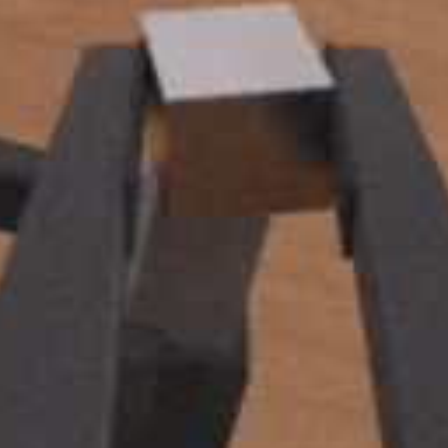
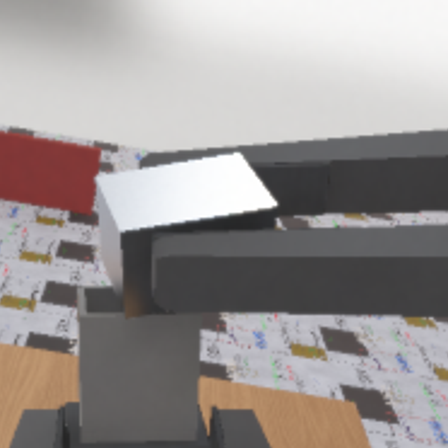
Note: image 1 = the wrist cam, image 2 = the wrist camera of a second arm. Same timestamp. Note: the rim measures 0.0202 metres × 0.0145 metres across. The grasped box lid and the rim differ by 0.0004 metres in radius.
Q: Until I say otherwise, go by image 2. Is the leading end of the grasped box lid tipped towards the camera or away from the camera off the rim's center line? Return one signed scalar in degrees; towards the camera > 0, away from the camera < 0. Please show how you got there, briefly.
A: Leading end at (184, 277)
10 mm back along its center line: (183, 224)
If it were straight, that would be at (186, 219)
The difference has a component of 3.9 px towards the camera
At about 1.68 px/mm, that's 3.9 / 1.68 = 2.3 mm
Its rear end leans asin(2.3 / 10) = 13° that way, so its leading end points away from the camera
=> -13
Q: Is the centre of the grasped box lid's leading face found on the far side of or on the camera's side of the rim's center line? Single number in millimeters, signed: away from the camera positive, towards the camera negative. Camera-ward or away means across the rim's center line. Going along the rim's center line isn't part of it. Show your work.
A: Image 2: leading end at (184, 277), rim at (137, 299)
Image 1: leading end at (232, 167), rim at (216, 152)
Let g be the gap along the axis, d the offset away from image 2's camera, and s the offset to the right in image 2
s ≈ 7.8 mm
In image 2 it looks 3.8 mm out along the axis: 0.94 g + 0.34 d - 0.01 s = 3.8
In image 1 it looks 2.4 mm across the axis (right is positive): 1.0 d + 0.04 s = 2.4
Solving: g = 3.4 mm, d = 2.1 mm
=> 2.1
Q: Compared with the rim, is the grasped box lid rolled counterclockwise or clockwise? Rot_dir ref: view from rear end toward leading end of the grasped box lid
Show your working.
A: Across its leading end, its midline runs from (113, 289) to (253, 265)
Matched to the rim, that would run from (111, 283) to (256, 271)
So it's rolled about 9° counterclockwise
=> counterclockwise
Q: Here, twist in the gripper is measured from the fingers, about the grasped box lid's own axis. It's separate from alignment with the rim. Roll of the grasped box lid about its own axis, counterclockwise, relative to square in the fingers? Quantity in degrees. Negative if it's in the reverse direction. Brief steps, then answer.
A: Across its leading end, its midline runs from (113, 289) to (253, 265)
Square in the fingers, that would run from (111, 283) to (256, 271)
So it's rolled about 9° counterclockwise
=> 9
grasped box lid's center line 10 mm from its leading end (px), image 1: (231, 93)
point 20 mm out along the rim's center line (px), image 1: (251, 17)
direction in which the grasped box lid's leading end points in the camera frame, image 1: [0.02, 0.92, 0.40]
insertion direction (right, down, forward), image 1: [-0.21, 0.86, 0.46]
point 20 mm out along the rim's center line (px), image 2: (139, 180)
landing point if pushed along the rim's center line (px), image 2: (183, 296)
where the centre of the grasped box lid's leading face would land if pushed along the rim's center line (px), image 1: (226, 189)
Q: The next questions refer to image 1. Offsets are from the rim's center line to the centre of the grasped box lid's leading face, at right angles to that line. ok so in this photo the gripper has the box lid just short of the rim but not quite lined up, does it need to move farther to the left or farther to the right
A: farther to the left
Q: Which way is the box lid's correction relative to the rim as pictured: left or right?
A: Left
